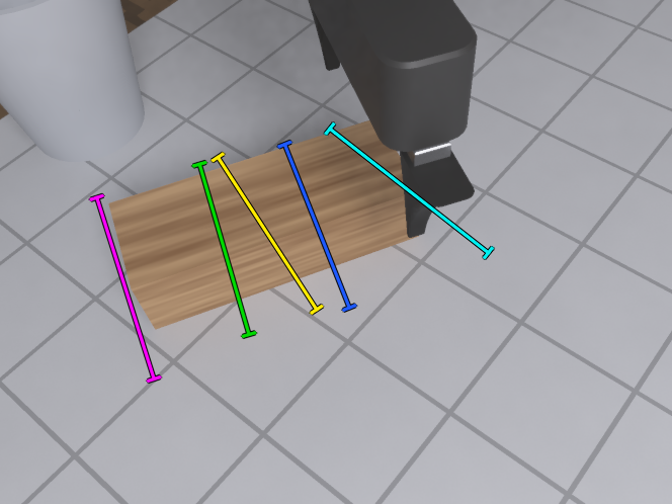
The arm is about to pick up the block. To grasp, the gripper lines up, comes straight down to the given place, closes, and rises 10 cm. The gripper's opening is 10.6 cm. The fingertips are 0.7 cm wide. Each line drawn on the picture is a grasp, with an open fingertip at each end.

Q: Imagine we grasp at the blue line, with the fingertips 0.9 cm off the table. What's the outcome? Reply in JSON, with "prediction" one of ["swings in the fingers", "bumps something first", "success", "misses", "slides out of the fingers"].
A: {"prediction": "success"}
